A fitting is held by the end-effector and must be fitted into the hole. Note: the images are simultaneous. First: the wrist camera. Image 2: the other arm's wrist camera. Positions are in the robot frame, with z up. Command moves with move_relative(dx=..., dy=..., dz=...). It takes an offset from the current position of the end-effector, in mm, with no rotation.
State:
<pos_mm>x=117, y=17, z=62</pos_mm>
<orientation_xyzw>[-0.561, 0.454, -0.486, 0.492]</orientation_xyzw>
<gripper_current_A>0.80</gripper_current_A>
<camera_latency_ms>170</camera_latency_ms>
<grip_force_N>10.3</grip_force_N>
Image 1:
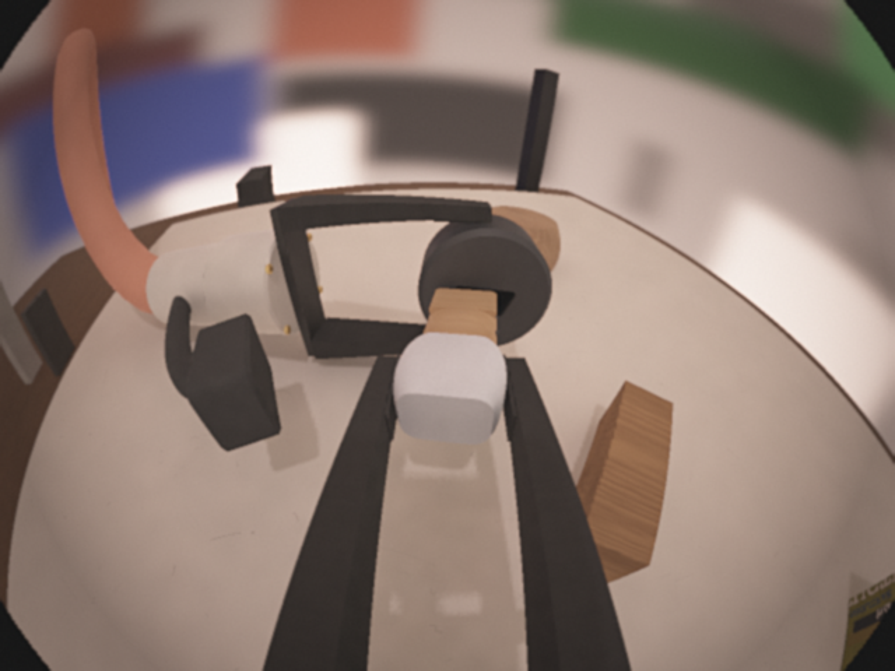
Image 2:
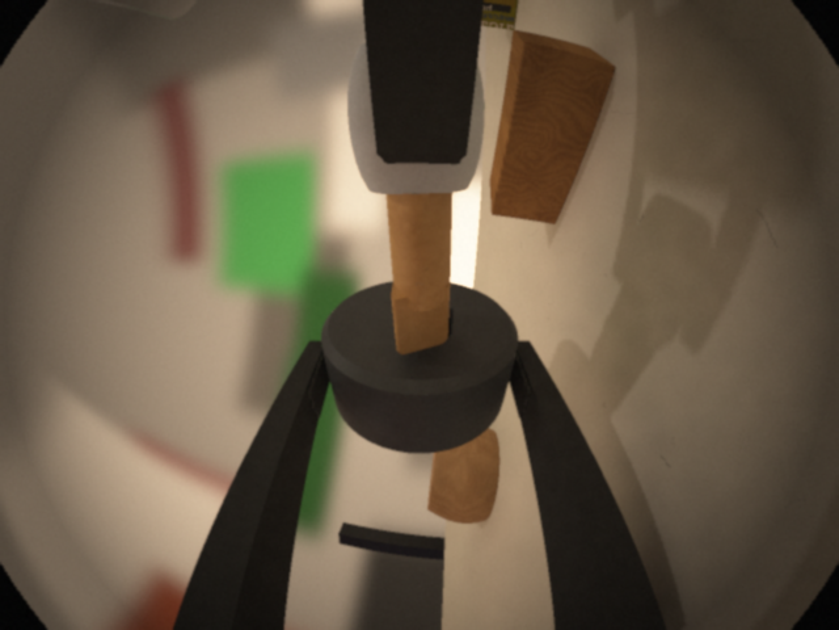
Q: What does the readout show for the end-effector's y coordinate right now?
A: 17
